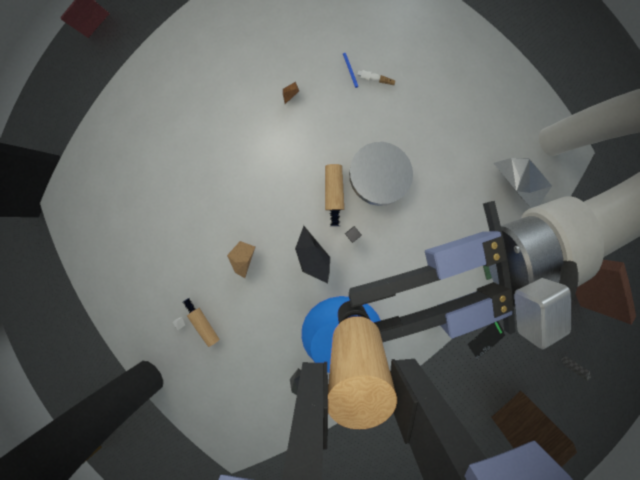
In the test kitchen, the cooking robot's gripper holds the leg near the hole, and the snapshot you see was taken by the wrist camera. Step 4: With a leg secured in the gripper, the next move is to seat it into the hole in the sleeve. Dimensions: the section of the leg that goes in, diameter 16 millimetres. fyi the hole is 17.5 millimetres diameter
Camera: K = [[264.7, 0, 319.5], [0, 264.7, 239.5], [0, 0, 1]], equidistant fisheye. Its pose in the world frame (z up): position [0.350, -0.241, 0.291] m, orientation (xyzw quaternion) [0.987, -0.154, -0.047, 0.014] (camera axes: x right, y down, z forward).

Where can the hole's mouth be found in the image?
(355, 325)
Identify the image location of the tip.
(355, 325)
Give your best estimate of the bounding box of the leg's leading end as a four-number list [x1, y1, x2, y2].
[344, 315, 366, 336]
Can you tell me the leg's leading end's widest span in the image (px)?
22 px
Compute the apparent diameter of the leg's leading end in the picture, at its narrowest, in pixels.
21 px
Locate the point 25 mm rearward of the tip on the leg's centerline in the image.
(356, 340)
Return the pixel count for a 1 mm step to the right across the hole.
1.6
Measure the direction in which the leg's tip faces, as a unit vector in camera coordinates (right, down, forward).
[0.10, -0.01, 0.99]
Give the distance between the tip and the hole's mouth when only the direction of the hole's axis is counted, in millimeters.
1 mm
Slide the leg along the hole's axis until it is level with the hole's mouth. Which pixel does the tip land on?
(355, 325)
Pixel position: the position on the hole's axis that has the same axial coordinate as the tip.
(355, 325)
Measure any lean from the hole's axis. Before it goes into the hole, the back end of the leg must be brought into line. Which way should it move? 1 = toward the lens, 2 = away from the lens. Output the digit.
2
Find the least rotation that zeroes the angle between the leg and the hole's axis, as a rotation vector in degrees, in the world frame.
[2, 4, 0]
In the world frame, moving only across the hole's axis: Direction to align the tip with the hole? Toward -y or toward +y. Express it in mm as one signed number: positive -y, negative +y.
0
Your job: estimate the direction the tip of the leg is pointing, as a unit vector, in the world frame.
[0.00, -0.03, -1.00]
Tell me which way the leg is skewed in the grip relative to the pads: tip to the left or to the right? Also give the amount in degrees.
right, 5°
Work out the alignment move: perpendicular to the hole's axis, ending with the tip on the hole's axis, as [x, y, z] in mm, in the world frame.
[0.1, 0.0, 0.0]
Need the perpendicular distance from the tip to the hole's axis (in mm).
0 mm
